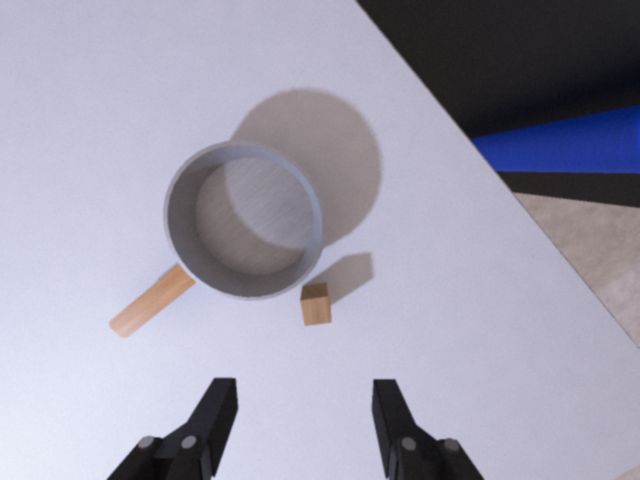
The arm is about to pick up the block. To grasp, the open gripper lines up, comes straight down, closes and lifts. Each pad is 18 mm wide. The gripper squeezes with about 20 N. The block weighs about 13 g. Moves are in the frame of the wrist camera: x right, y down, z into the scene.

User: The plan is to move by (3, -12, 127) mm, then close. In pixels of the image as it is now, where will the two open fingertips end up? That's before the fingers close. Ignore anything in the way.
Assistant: (281, 305) and (349, 305)

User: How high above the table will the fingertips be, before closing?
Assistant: 21 mm

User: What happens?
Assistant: It's held firmly, and lifts cleanly.
